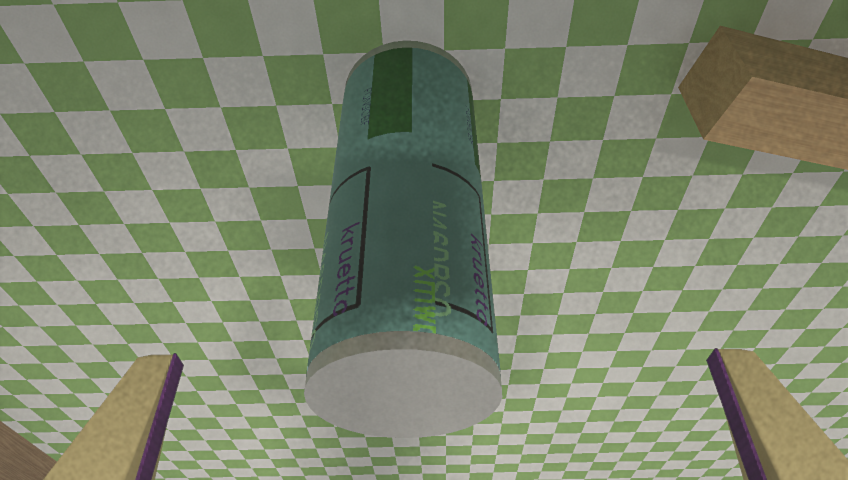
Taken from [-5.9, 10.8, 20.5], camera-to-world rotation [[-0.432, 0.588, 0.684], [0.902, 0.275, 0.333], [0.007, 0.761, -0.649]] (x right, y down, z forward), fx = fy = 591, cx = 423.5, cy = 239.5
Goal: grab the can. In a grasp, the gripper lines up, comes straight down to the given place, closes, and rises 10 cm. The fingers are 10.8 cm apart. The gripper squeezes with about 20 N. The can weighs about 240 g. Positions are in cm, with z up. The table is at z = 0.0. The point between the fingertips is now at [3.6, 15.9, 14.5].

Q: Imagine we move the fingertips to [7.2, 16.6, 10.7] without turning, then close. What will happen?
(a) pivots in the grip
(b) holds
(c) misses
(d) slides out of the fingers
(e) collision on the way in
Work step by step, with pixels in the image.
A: Open fingertips: [221, 306] and [591, 302]
Their height above the table: 10.7 cm
Way in: clear.
The fingers overlap it by 2.7 cm from their tips.
Width at the pads: 5.2 cm
Once gripped, the pads press on it about 5° from head-on.
Weight: about 240 g
Center of mass: [406, 216], 0.6 cm horizontally from the middle of where it's gripped
The pads can hold that.
Answer: b
